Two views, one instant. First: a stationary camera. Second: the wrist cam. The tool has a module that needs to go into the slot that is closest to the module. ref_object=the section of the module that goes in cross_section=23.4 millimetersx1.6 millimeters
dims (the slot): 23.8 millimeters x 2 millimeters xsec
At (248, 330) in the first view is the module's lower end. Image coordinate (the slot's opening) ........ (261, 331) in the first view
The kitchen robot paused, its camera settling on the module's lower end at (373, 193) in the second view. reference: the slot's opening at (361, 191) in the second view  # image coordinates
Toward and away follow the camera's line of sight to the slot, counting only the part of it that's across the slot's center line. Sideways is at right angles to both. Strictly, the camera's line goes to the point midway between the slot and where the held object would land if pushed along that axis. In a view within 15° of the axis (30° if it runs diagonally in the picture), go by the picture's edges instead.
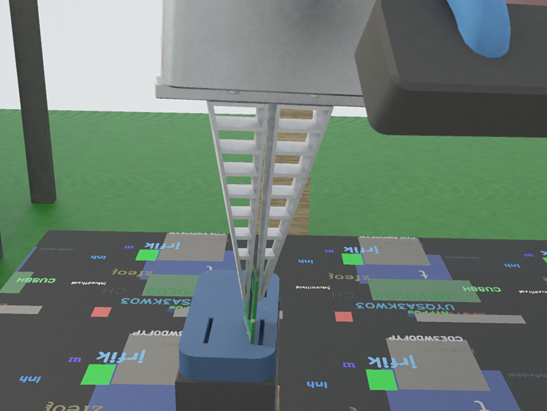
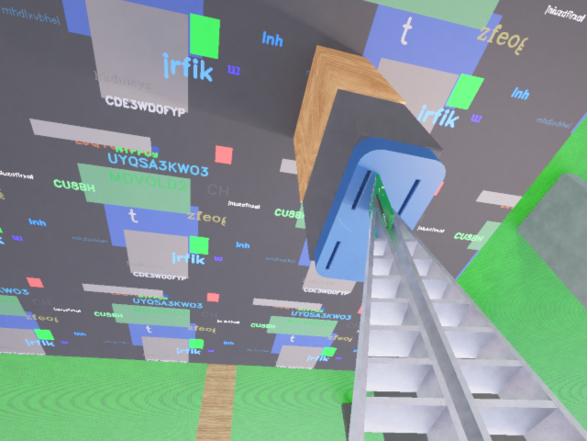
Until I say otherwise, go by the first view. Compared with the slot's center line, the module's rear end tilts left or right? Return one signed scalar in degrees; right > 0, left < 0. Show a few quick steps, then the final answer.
Leading end at (248, 330)
30 mm back along its center line: (252, 275)
If it were straight, that would be at (248, 275)
The difference has a component of 4.0 px right
At about 2.11 px/mm, that's 4.0 / 2.11 = 1.9 mm
Its rear end leans asin(1.9 / 30) = 4° that way, so its leading end points left
=> 4

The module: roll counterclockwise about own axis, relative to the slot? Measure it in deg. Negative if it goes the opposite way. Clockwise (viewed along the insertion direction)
13

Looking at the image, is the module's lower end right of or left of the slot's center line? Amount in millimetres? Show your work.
Leading end at (248, 330), slot at (261, 331)
Gap along the axis ≈ 0.4 mm
Pushed straight in, it lands at (248, 331)
Its miss has a component of 13.0 px left
Scale that way ≈ 2.04 px/mm
Offset = 13.0 / 2.04 = 6.4 mm
=> left, 6.4 mm
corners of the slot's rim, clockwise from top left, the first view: (260, 319), (264, 319), (262, 344), (258, 344)
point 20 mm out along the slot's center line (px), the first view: (262, 295)
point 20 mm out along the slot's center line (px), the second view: (370, 215)
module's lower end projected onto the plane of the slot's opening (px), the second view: (373, 192)
